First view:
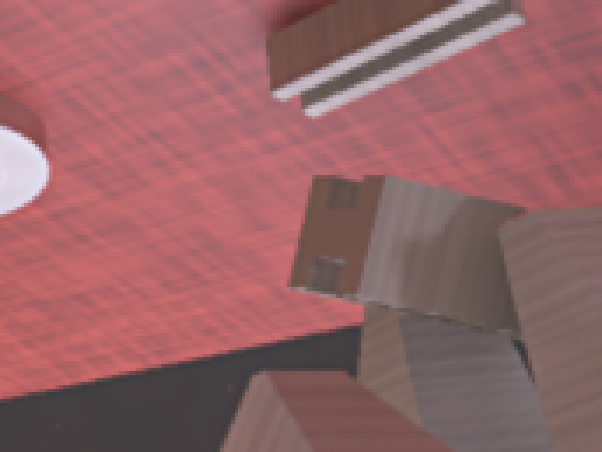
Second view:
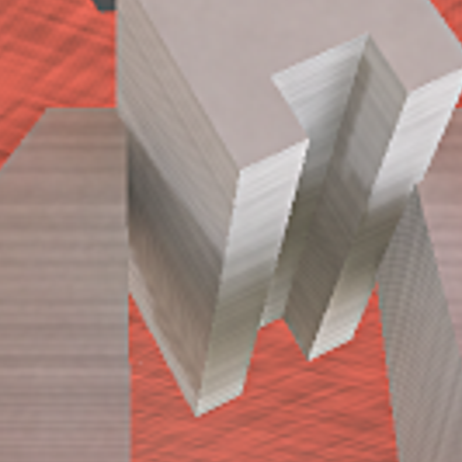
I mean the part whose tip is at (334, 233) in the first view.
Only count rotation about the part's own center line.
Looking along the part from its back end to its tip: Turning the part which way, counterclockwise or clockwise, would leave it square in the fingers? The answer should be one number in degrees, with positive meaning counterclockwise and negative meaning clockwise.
-26
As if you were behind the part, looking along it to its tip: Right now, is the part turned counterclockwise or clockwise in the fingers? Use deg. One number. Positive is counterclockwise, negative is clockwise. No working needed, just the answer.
26
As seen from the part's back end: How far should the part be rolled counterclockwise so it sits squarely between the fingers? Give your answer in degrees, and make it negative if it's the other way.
-26
